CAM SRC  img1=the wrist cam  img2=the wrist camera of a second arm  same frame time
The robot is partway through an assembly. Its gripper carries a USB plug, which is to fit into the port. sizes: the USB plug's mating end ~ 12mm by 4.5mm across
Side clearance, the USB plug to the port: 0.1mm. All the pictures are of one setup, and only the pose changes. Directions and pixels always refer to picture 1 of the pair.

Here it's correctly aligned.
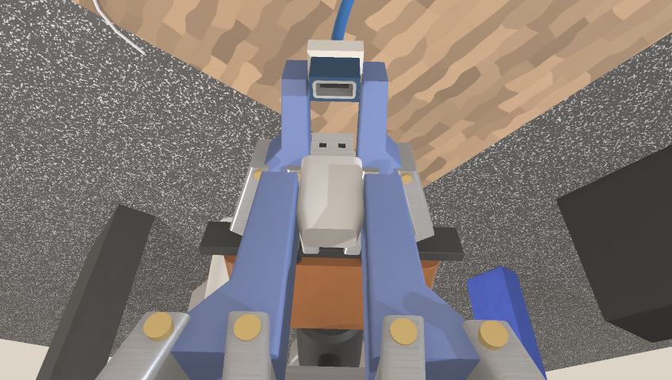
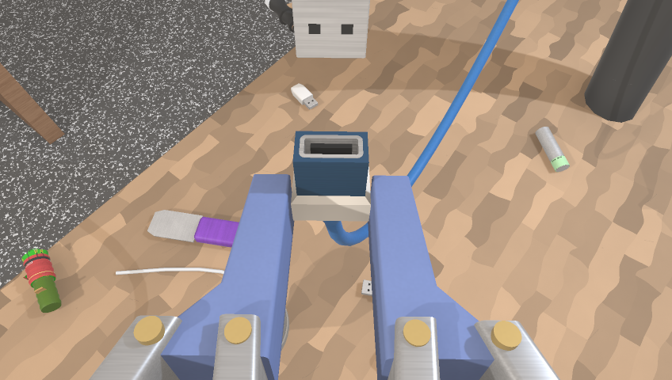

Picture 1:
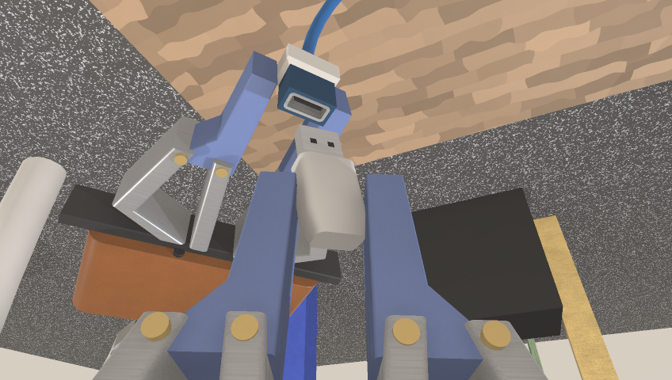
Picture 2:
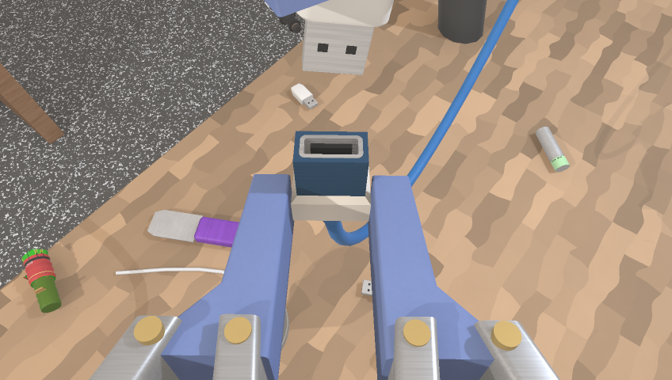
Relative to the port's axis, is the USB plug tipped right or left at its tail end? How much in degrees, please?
right, 7 deg

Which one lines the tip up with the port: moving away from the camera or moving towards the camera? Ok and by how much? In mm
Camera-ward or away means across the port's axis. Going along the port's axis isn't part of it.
away, 5 mm

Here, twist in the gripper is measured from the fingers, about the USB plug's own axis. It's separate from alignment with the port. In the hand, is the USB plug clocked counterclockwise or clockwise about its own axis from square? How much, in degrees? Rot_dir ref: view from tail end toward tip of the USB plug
clockwise, 25 deg

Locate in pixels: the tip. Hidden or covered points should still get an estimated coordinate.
[316, 133]

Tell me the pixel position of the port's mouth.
[307, 107]

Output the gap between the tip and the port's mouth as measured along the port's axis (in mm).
18 mm

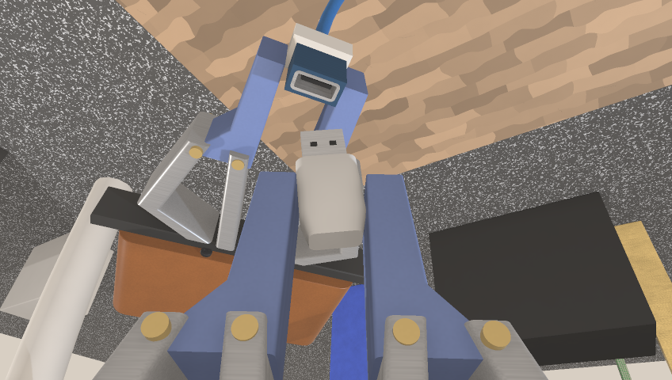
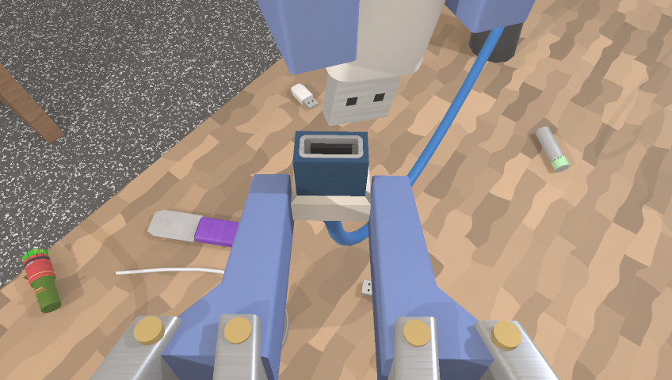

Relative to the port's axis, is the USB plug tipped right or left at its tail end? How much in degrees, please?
right, 8 deg

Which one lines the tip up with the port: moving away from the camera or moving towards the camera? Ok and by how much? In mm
towards, 6 mm

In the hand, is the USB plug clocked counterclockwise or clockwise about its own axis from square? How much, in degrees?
0 deg

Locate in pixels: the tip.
[321, 135]

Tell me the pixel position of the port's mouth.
[315, 86]

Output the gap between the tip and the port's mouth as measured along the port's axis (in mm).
15 mm

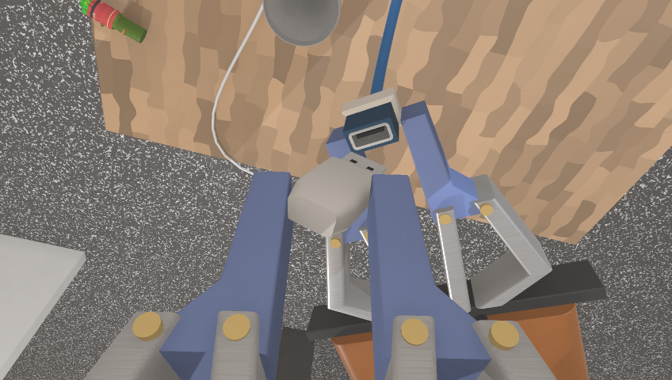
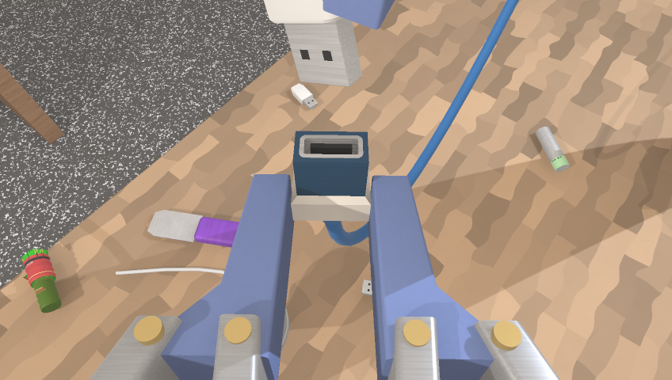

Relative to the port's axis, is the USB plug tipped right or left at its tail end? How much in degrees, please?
left, 19 deg

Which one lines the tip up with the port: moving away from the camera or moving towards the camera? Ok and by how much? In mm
0 mm

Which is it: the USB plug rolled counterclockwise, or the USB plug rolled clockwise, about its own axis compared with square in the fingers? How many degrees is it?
clockwise, 14 deg

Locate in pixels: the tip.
[366, 165]

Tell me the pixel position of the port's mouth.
[370, 136]

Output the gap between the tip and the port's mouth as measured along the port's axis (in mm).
19 mm

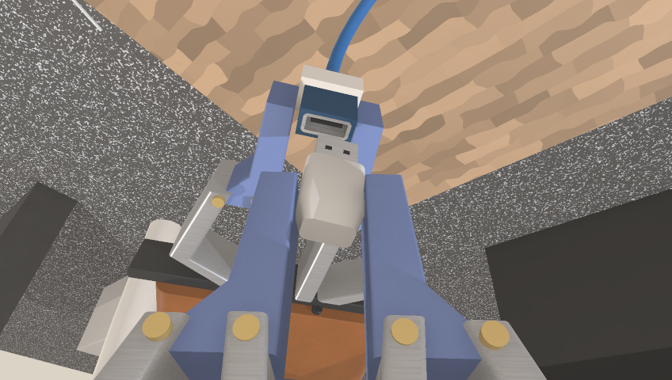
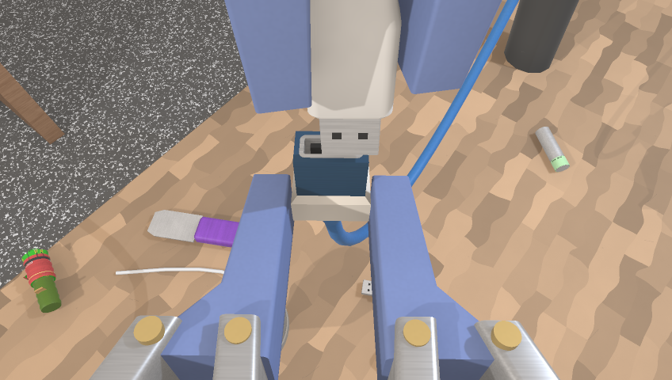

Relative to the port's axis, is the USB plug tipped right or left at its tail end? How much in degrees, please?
left, 2 deg

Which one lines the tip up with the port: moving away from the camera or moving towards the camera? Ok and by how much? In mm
towards, 4 mm

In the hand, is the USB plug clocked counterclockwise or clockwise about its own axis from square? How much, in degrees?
clockwise, 14 deg

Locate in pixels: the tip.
[336, 144]

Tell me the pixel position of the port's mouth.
[325, 127]

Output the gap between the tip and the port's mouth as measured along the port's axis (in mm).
3 mm

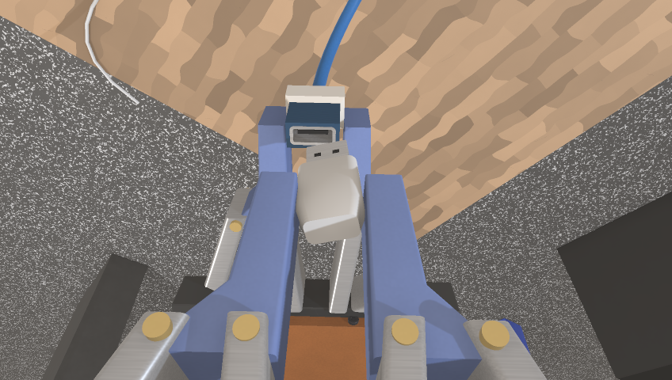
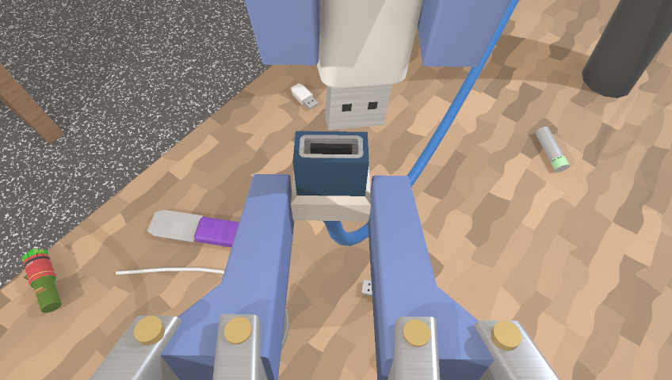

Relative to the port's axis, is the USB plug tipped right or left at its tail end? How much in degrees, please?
right, 3 deg

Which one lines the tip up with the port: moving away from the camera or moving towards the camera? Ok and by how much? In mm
away, 1 mm

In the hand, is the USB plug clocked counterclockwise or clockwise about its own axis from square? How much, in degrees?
counterclockwise, 12 deg

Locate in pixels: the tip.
[327, 149]

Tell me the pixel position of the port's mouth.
[312, 136]

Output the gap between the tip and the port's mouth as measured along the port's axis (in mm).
8 mm
